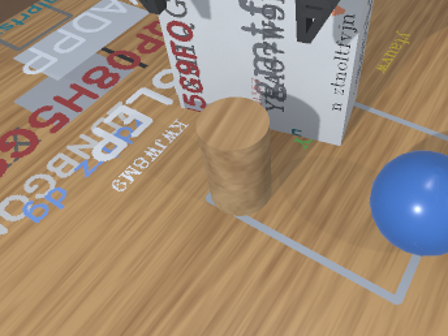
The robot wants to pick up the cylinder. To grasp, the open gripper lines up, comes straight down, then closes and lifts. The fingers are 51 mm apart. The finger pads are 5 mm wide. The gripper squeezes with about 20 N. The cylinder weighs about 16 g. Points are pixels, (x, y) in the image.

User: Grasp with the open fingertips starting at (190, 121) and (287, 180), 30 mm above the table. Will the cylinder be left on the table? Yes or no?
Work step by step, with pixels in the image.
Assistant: Way in: clear.
The fingers overlap it by 14 mm from their tips.
Width at the pads: 27 mm
Once gripped, the pads press on it head-on.
Weight: about 16 g
Center of mass: (237, 159), 1 mm horizontally from the middle of where it's gripped
The pads can hold that.
Answer: No
